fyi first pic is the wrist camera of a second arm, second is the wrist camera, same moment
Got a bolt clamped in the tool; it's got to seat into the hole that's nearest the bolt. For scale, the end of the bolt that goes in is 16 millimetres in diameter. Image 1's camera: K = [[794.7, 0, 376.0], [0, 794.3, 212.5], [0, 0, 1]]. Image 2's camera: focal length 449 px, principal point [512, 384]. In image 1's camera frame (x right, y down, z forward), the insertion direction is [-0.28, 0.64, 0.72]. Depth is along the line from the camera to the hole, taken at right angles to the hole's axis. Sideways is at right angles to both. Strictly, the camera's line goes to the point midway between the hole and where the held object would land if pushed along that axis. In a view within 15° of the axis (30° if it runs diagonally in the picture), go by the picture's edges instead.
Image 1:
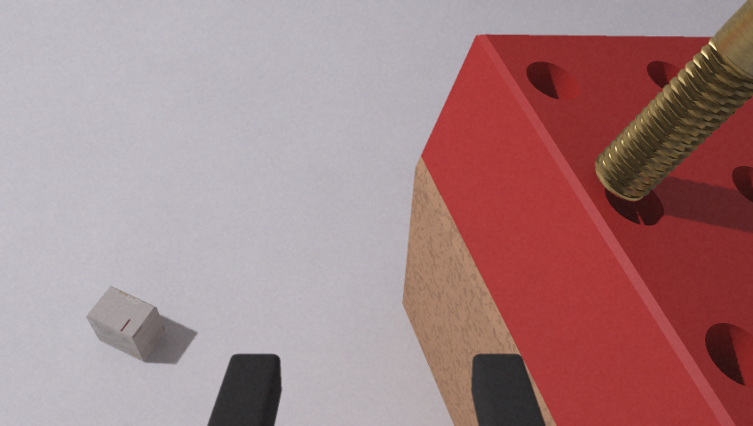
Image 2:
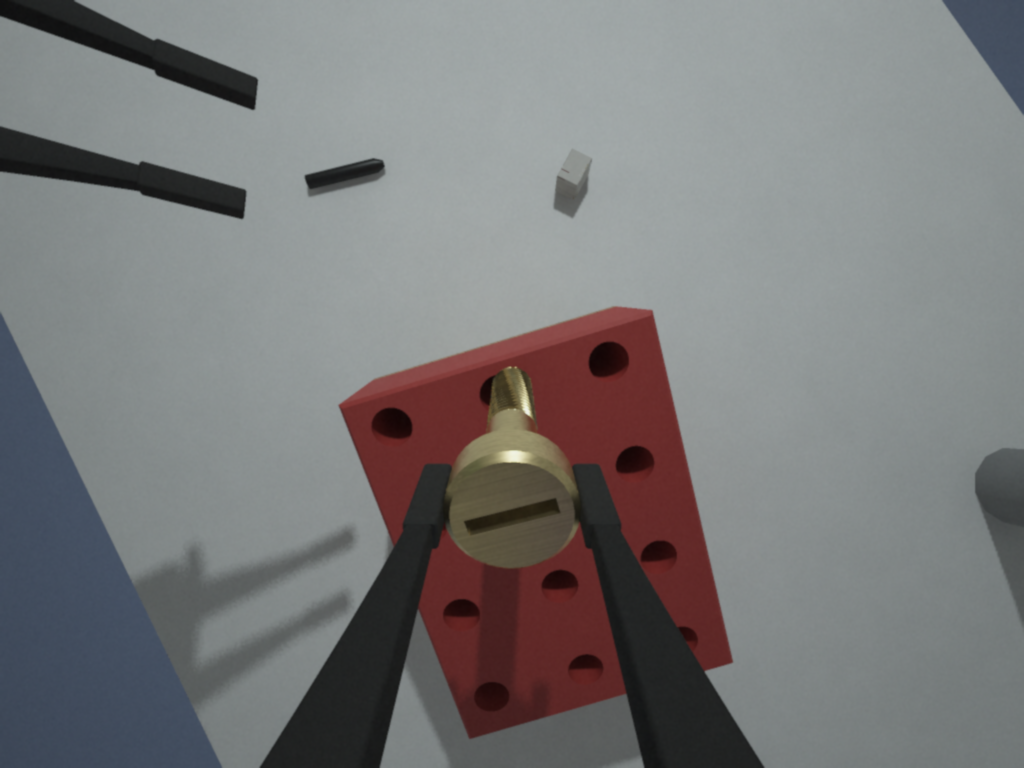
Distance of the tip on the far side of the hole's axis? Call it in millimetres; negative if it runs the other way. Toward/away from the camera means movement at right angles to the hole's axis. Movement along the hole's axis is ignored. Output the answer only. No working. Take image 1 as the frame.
0.8
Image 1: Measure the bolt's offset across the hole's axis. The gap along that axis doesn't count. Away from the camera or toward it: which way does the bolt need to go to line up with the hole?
toward
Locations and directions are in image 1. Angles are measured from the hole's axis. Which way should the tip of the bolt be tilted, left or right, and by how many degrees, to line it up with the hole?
Right, 8 degrees
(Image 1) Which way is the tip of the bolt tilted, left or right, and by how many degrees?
Left, 8 degrees
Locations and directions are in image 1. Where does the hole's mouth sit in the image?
[634, 200]
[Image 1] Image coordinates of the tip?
[618, 178]
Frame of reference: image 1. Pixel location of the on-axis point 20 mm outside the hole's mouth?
[676, 146]
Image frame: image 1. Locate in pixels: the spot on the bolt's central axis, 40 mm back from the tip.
[729, 69]
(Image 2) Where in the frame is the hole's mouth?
[500, 394]
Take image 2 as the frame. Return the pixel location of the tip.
[511, 384]
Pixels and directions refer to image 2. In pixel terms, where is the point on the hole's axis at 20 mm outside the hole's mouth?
[501, 406]
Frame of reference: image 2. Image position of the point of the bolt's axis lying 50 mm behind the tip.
[511, 440]
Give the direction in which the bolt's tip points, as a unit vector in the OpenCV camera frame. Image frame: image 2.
[0.00, -0.33, 0.95]
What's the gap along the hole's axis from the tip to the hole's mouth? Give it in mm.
2.2 mm
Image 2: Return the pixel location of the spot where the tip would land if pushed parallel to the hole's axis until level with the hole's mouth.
[511, 383]
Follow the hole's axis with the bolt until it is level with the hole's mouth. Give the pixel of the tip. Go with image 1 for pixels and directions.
[614, 184]
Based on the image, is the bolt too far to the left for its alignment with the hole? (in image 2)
No
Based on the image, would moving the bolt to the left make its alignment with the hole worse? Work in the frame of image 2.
No
